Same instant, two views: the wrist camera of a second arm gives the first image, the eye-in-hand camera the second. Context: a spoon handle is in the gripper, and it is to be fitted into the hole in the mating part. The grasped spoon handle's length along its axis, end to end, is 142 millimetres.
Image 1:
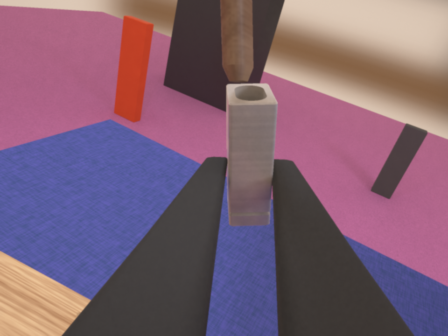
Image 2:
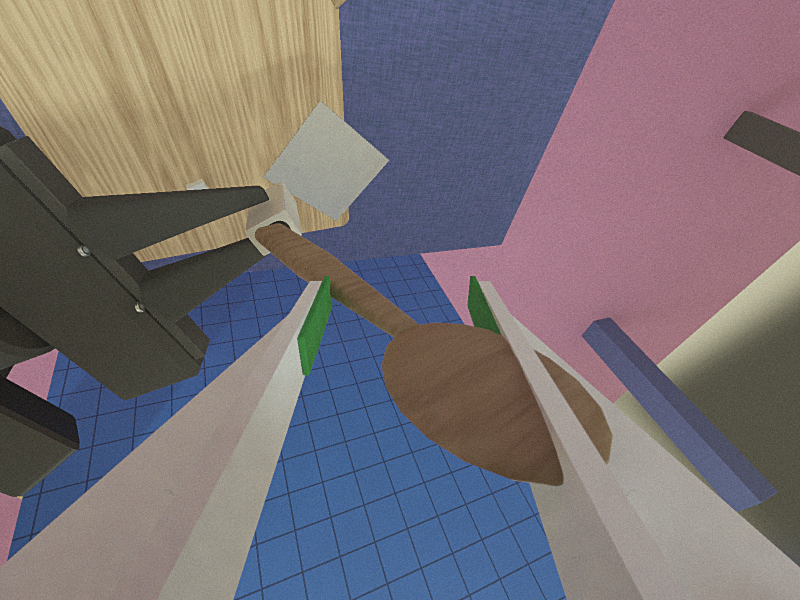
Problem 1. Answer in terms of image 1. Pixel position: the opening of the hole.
(250, 92)

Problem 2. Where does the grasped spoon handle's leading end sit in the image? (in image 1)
(238, 81)

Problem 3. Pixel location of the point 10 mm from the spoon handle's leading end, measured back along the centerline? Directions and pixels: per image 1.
(237, 44)

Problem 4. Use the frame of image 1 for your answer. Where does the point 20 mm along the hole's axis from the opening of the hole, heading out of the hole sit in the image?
(252, 18)

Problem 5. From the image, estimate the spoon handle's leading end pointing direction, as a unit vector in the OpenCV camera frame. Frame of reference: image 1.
[0.03, 0.99, 0.16]

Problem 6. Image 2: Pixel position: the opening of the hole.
(273, 234)

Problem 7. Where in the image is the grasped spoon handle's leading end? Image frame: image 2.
(268, 231)

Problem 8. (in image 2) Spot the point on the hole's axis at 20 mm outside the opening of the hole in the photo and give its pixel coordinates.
(274, 255)

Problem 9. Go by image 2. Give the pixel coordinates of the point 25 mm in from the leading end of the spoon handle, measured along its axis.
(287, 245)

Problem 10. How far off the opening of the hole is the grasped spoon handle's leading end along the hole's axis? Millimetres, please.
3 mm

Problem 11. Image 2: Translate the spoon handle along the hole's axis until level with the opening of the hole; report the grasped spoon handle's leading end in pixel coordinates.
(268, 228)

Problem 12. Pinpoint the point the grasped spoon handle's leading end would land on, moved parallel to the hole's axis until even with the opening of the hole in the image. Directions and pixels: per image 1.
(238, 93)

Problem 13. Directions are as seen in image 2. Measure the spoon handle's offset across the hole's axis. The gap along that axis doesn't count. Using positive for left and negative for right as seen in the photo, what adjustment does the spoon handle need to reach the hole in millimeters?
-2 mm

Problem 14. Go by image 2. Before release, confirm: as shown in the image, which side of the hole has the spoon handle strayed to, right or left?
Left

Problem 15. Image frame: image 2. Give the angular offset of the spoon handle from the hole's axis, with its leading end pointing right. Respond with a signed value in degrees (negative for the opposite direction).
-15.9

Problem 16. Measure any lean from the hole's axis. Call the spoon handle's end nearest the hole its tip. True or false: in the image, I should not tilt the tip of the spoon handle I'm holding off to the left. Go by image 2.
True

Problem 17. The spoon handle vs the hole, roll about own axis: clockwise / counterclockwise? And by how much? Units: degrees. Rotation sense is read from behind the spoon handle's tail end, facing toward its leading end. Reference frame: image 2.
Clockwise, 22.6 degrees

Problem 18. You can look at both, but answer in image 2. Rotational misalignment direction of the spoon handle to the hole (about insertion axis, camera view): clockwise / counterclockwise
clockwise

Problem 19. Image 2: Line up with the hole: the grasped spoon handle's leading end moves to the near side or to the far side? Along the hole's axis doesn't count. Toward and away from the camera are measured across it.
Far side

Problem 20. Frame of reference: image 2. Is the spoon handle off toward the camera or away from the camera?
toward the camera

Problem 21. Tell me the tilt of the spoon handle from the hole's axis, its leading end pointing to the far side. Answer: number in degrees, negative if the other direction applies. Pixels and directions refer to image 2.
12.1

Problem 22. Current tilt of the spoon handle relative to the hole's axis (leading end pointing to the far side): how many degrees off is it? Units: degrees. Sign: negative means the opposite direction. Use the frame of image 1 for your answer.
-19.8

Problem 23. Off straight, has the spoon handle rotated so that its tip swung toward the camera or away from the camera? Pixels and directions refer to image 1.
Toward the camera
